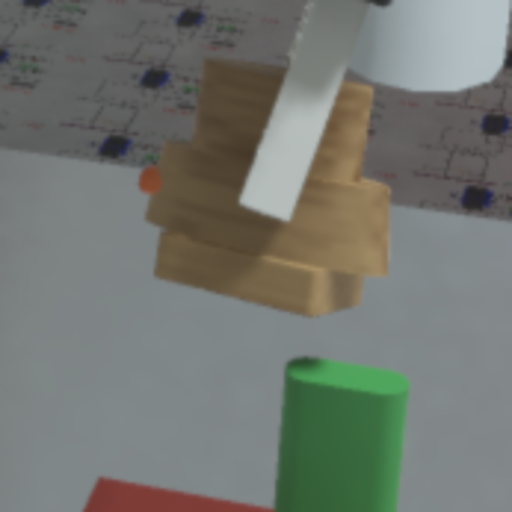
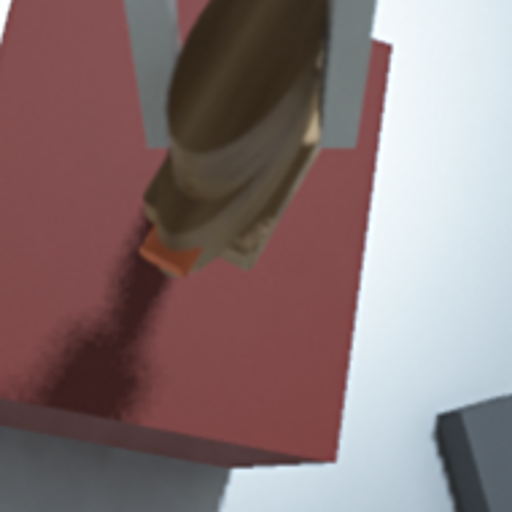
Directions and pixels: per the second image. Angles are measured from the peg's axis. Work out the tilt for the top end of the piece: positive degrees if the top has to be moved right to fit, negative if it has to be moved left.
+17°

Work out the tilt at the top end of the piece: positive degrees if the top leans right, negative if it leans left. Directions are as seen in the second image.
-17°

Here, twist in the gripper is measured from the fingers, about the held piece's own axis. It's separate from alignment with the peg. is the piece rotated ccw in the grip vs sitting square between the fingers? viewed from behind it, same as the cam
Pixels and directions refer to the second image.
no

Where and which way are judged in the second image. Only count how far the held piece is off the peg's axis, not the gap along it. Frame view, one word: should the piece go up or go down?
up

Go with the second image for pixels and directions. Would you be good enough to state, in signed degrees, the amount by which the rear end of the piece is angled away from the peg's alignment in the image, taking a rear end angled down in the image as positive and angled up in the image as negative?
-4°

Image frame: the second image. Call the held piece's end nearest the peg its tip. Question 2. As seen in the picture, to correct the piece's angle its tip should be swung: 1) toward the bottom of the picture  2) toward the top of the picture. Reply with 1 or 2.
2

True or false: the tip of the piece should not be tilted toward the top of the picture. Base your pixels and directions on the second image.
False

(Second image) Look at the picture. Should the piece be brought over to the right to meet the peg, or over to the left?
right

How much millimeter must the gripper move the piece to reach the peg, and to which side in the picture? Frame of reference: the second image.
7.6 mm to the right

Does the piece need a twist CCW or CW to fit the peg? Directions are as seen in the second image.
It needs a 20° twist CCW.

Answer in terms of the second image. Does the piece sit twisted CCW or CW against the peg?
It sits twisted 20° CW.
